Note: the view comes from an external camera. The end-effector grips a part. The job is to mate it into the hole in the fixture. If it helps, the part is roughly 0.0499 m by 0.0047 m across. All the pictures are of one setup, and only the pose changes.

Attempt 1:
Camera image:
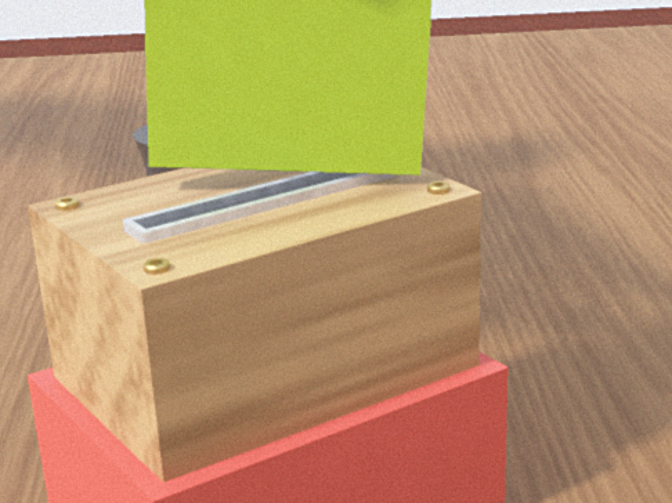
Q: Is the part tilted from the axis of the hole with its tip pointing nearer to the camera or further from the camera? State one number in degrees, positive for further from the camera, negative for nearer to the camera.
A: -0.3
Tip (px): (285, 167)
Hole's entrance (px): (265, 192)

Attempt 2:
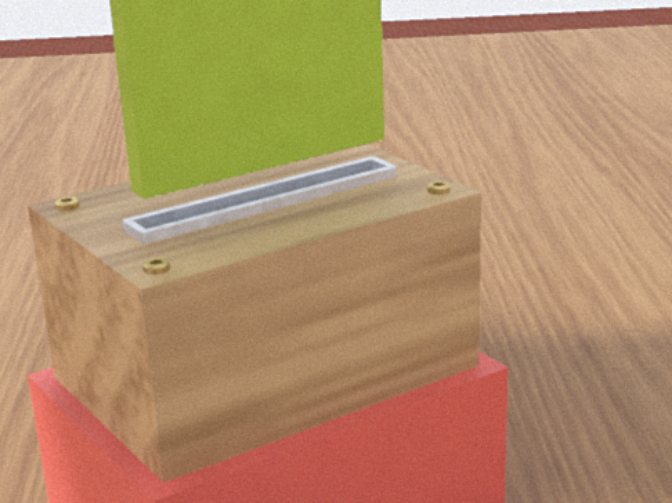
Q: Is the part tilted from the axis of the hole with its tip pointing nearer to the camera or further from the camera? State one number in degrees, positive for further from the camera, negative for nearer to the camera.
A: 0.0
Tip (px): (263, 165)
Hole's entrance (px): (265, 192)

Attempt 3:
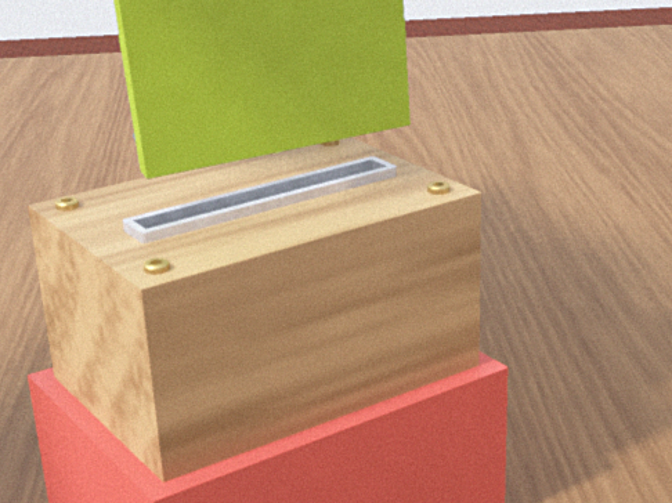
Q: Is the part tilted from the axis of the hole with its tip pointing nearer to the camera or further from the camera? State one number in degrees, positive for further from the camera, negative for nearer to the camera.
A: 1.6
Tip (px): (278, 148)
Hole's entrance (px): (265, 192)

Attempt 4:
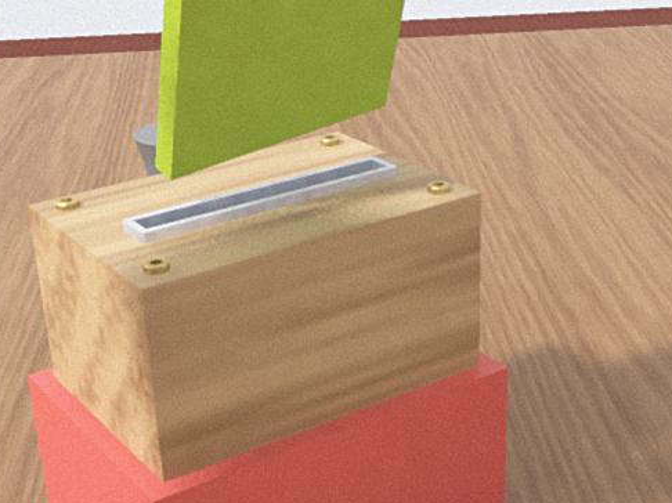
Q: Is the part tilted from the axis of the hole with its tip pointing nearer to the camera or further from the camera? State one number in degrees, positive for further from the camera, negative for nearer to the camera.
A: 16.7
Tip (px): (276, 135)
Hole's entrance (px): (265, 192)

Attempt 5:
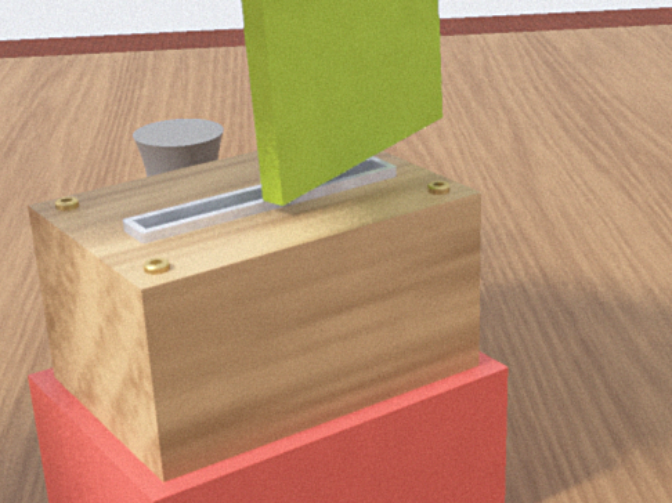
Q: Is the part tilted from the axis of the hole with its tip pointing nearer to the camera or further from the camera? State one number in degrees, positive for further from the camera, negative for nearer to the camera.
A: 2.7
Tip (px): (358, 157)
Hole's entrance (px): (265, 192)

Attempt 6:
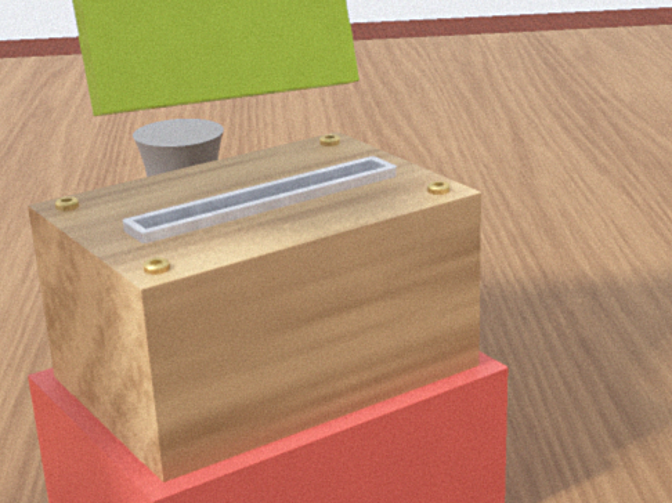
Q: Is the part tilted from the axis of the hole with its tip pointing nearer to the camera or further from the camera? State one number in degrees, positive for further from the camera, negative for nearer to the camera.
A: -19.7
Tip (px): (232, 98)
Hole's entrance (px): (265, 192)

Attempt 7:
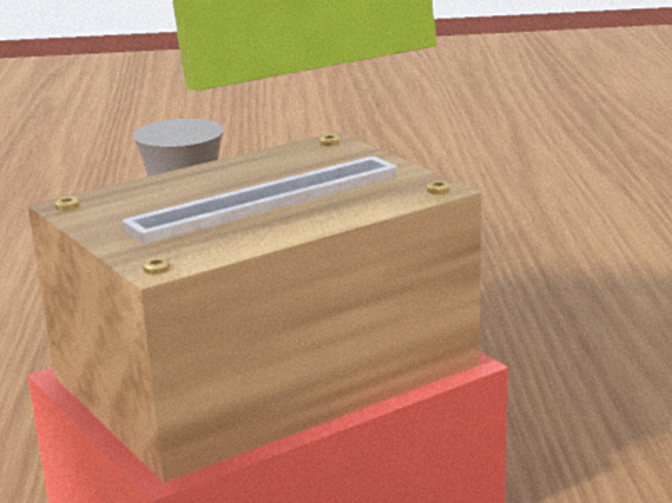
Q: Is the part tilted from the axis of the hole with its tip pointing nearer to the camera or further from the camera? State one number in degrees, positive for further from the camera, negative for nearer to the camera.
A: -7.7
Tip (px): (315, 67)
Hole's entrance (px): (265, 192)

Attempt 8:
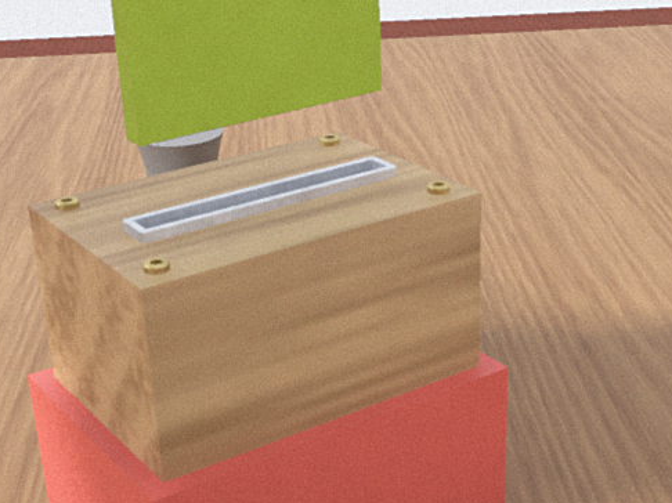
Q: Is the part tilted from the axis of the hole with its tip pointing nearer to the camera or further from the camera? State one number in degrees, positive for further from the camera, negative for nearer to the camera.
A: 0.0
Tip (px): (260, 114)
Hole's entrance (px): (265, 192)
